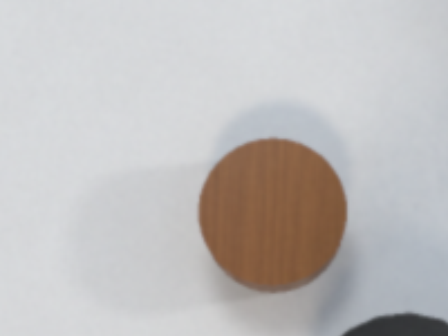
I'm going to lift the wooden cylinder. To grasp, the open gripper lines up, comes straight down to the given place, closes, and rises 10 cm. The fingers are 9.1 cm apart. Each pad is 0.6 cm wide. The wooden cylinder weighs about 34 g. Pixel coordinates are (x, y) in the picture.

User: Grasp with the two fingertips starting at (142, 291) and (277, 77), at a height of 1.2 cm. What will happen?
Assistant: A finger catches its edge, and pushes it aside.
